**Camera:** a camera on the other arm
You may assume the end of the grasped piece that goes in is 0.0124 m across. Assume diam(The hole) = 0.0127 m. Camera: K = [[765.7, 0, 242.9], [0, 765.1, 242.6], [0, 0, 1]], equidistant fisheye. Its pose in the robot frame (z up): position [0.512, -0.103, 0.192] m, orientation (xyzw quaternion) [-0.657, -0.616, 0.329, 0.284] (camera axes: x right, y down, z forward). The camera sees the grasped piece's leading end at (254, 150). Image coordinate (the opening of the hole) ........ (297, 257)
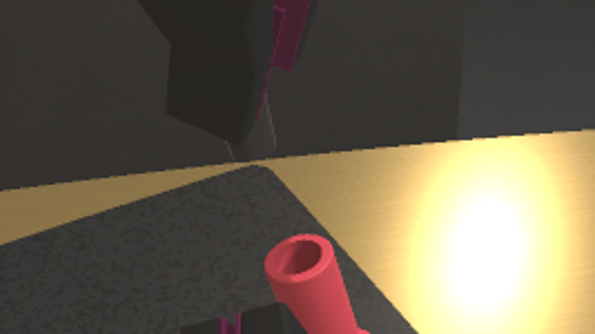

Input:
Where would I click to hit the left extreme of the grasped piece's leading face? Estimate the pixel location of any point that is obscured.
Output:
(231, 157)
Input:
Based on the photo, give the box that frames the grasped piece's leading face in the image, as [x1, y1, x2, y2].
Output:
[231, 138, 276, 162]
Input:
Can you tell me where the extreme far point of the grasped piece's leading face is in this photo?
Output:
(250, 141)
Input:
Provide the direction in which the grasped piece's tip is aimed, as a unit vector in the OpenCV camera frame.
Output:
[0.27, 0.80, 0.53]
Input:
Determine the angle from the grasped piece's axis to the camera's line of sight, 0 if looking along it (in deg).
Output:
64 degrees
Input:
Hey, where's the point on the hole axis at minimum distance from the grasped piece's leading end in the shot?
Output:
(256, 144)
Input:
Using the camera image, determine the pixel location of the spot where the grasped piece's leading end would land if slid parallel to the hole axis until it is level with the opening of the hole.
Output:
(296, 263)
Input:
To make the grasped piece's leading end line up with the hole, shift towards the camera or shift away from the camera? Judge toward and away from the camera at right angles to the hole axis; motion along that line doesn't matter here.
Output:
Away
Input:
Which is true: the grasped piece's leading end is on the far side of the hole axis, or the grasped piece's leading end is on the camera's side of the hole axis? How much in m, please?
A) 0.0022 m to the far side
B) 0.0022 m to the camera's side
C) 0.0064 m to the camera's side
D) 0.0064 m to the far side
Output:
B
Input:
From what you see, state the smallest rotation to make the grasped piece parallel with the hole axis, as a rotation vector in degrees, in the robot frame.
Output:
[2, 5, 1]
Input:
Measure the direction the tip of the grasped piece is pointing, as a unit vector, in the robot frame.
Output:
[0.09, 0.19, -0.98]
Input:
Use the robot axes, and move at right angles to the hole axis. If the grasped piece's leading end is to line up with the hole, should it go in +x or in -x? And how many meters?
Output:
-x, 0.0023 m
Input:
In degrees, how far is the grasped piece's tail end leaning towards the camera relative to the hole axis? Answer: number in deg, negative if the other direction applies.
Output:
-5
